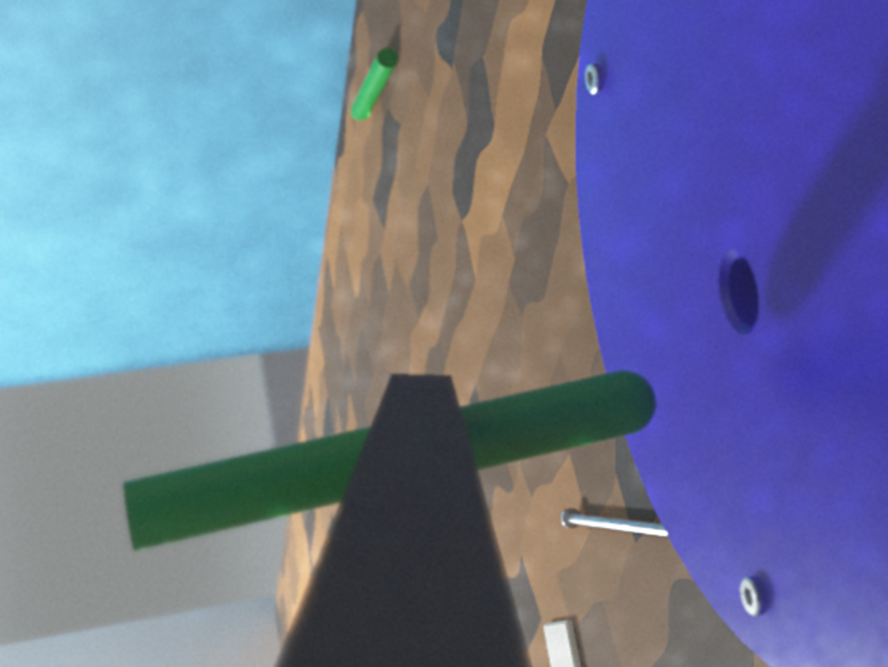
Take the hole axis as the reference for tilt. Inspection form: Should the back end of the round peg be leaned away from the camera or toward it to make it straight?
The back end should be leaned 4° toward the camera.

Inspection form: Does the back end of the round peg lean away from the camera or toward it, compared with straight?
The back end leans 4° away from the camera.

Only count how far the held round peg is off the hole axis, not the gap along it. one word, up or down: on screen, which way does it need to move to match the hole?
up

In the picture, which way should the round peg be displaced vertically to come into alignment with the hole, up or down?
Up

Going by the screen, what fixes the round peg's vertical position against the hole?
Bring it higher

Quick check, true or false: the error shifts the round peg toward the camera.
False

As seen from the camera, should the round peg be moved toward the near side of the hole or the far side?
near

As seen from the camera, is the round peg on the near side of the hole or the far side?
far

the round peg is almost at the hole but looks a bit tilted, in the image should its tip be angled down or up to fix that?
its tip should be angled down.

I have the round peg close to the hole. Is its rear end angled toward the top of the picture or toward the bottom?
Bottom

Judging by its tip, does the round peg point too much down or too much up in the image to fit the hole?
up
